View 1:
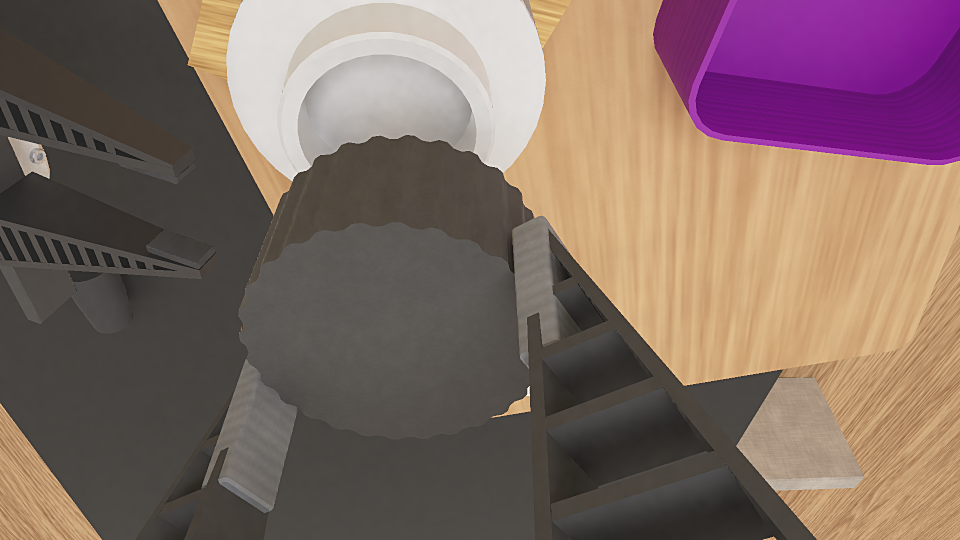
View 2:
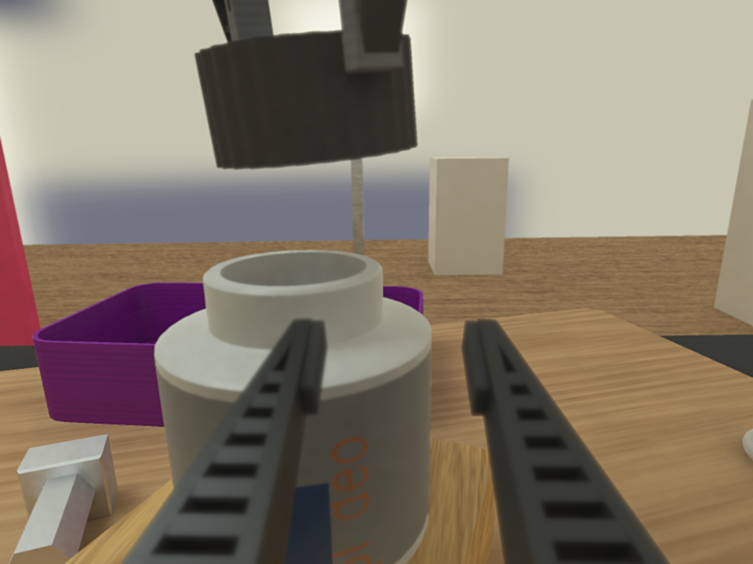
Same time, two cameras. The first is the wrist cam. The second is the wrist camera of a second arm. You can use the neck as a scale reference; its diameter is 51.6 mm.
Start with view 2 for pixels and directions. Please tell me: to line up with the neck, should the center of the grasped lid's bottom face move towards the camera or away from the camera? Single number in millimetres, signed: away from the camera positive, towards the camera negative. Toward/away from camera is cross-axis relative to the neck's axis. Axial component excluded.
-3.5
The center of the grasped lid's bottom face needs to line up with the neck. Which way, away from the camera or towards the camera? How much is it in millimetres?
Towards, 3.5 mm
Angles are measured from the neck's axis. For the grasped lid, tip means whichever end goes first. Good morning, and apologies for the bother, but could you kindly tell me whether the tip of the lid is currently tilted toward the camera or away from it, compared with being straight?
Away
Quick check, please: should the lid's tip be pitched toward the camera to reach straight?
Yes
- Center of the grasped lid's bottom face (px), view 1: [407, 252]
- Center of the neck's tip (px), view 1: [388, 136]
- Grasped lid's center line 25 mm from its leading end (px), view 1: [397, 335]
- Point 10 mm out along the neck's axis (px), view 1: [387, 161]
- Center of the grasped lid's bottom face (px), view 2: [318, 154]
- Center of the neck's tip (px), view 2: [294, 266]
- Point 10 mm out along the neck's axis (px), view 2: [292, 233]
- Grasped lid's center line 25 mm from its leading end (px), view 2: [306, 59]
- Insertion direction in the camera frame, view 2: [0.01, 0.96, 0.27]
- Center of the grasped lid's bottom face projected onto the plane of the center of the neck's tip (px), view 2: [323, 262]
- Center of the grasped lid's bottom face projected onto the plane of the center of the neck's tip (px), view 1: [408, 163]
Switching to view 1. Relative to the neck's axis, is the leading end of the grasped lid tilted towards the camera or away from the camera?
Away
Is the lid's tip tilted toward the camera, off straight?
No.
